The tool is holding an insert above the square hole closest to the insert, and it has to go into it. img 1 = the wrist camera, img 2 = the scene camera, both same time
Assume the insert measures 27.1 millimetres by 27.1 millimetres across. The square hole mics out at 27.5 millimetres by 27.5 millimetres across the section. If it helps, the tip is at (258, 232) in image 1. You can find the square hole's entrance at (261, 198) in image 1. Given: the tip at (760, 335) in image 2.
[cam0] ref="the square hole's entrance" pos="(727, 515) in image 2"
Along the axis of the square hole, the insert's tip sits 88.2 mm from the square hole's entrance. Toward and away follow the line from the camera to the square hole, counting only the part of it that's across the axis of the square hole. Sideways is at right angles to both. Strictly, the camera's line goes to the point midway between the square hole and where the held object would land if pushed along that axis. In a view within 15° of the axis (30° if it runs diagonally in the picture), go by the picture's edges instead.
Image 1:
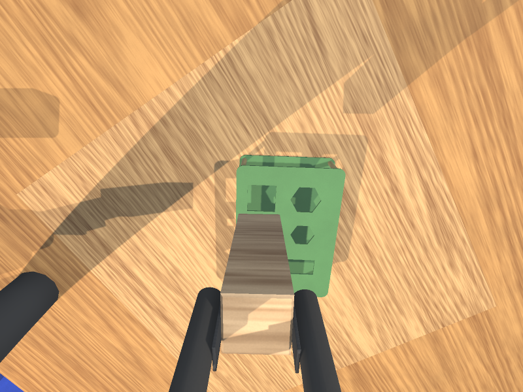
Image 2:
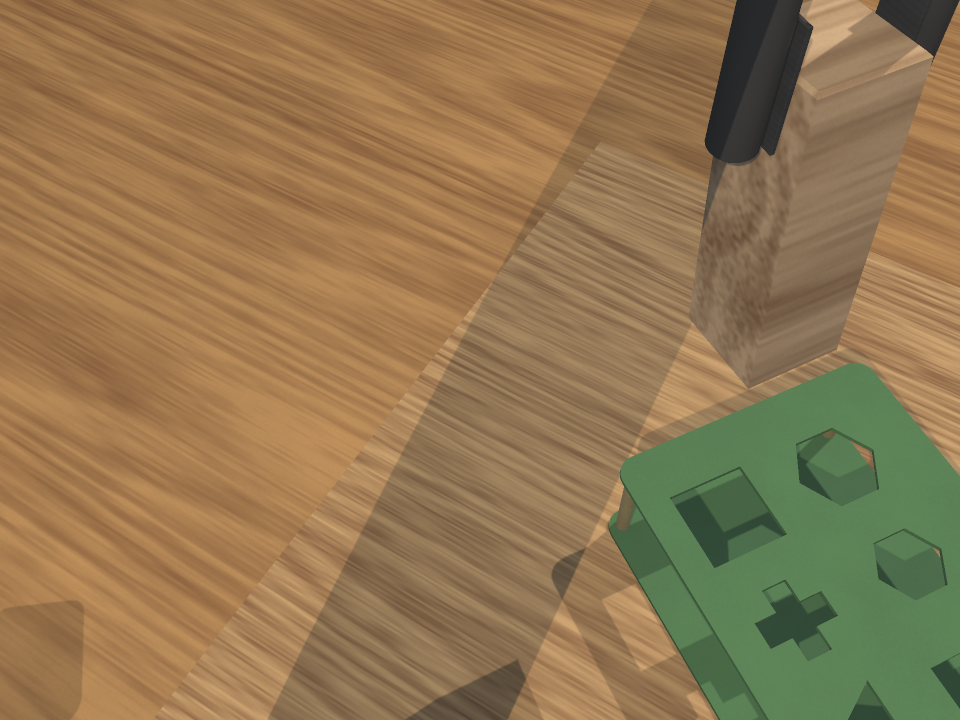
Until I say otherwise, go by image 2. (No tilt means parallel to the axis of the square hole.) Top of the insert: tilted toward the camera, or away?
Away
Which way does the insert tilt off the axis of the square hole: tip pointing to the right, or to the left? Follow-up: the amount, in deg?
Right, 4°
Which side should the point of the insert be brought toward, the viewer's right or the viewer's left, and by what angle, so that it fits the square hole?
The viewer's left, 4°
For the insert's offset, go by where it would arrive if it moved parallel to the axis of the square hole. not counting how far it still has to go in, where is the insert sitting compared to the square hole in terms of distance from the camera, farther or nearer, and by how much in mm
farther, 5.2 mm
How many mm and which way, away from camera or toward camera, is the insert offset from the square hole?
5.2 mm away from the camera.
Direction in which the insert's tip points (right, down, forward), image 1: [0.01, -0.26, 0.96]
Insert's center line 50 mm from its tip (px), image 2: (795, 190)
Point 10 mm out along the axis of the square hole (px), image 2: (733, 501)
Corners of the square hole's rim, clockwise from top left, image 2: (669, 497), (740, 466), (787, 534), (714, 568)
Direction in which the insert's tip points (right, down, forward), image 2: [0.05, 0.63, 0.77]
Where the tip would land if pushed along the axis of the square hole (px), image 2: (703, 490)
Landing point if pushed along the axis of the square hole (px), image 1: (259, 187)
